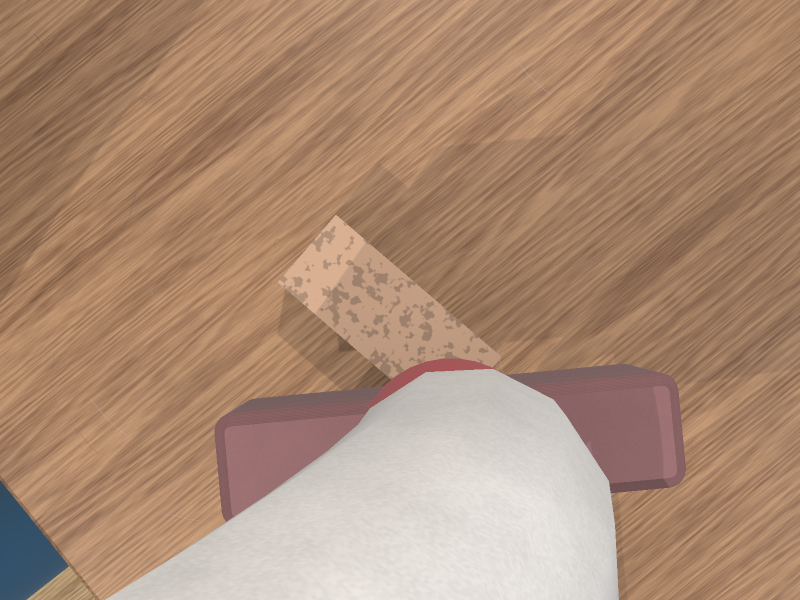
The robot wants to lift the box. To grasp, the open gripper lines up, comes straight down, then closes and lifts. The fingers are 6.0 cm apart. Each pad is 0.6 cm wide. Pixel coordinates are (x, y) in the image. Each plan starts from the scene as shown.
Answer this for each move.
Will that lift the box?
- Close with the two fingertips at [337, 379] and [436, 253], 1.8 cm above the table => Yes.
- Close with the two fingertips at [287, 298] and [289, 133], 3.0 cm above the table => No.
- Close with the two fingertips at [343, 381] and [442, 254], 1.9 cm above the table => Yes.
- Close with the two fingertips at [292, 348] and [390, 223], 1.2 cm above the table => Yes.
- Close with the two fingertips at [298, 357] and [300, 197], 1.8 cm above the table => No.
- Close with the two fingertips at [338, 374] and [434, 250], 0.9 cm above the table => Yes.
